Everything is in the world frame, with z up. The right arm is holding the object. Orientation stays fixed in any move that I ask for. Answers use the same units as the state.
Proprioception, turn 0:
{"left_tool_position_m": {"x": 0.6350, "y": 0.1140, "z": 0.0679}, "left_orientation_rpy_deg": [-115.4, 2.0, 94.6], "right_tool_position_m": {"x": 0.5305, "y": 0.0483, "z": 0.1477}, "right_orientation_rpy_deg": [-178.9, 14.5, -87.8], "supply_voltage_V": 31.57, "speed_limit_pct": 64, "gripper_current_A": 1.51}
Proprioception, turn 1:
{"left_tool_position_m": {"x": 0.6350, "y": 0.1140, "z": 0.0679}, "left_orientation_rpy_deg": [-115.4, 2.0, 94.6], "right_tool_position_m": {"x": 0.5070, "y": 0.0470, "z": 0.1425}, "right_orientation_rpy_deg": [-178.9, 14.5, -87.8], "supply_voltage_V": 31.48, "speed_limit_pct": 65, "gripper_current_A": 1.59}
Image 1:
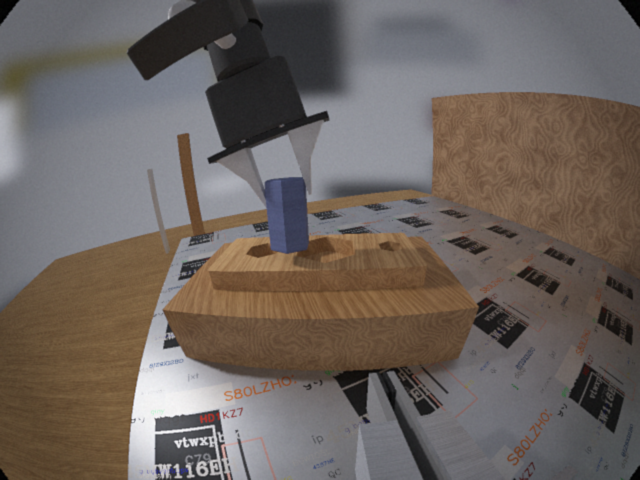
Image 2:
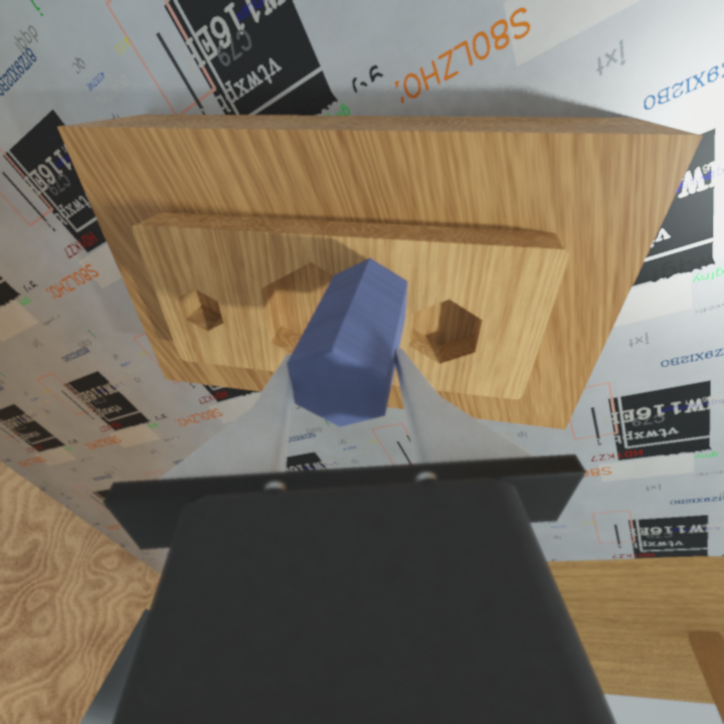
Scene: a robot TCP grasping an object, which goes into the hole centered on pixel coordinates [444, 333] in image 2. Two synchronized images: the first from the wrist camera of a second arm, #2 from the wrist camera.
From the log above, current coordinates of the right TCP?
{"x": 0.5070, "y": 0.0470, "z": 0.1425}
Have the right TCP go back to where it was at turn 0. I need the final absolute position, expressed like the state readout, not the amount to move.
{"x": 0.5305, "y": 0.0483, "z": 0.1477}
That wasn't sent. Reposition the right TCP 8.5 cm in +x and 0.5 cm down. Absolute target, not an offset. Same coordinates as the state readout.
{"x": 0.5920, "y": 0.0470, "z": 0.1375}
